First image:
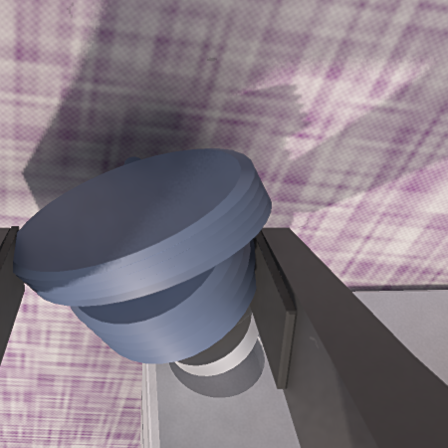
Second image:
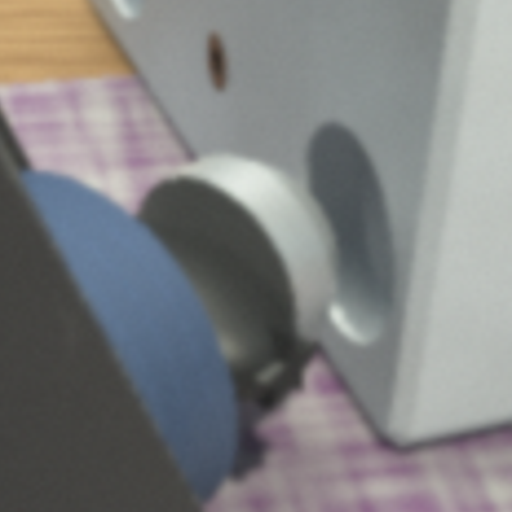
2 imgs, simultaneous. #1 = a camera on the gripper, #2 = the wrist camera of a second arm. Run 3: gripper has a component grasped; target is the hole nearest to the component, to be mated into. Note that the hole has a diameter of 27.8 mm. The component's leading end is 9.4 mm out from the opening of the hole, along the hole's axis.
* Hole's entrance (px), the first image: [215, 353]
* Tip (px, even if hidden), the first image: [218, 339]
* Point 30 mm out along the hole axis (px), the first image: [228, 291]
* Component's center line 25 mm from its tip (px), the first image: [181, 292]
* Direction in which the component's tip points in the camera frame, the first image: [0.46, 0.53, 0.71]
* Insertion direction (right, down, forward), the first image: [0.00, 0.62, 0.79]
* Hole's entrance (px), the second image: [345, 233]
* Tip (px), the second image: [275, 240]
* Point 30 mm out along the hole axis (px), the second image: [112, 276]
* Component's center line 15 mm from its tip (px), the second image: [190, 290]
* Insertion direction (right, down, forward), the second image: [0.96, -0.20, 0.22]
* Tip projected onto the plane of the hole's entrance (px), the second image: [347, 226]
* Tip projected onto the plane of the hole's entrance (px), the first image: [215, 356]
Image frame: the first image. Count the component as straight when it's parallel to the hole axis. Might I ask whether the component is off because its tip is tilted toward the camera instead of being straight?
No
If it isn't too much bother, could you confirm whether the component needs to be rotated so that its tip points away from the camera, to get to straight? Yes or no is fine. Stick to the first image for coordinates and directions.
No
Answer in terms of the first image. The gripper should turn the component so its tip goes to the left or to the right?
So the tip goes to the left.
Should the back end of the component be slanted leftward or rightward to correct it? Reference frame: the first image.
It should be slanted rightward.
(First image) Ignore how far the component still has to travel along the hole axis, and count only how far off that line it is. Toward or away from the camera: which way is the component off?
Toward the camera
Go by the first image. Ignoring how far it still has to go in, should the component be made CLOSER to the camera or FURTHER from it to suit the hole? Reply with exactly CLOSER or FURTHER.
FURTHER
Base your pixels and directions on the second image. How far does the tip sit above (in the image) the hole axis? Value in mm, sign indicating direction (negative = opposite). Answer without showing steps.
0.7
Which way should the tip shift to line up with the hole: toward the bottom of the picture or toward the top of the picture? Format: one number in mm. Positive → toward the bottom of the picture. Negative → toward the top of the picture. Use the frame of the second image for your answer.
0.7
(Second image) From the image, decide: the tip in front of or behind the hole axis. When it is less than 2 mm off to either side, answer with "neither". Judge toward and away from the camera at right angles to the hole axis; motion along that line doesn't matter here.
neither
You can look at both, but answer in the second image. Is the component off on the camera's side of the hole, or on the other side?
the camera's side
